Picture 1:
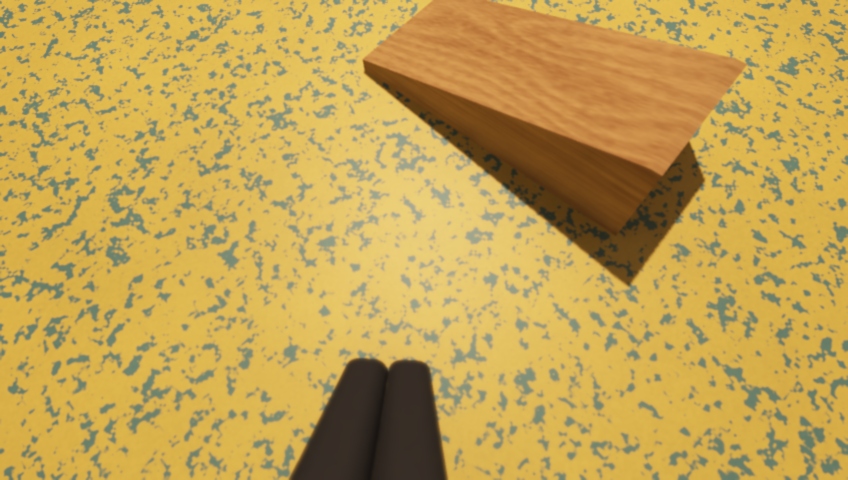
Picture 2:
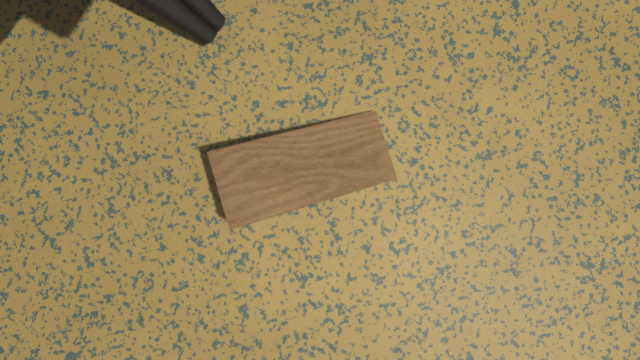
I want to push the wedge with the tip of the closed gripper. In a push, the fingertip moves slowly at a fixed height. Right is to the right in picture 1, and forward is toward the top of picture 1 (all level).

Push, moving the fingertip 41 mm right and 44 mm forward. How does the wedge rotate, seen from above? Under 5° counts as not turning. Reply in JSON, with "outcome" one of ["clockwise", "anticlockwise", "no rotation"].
{"outcome": "anticlockwise"}
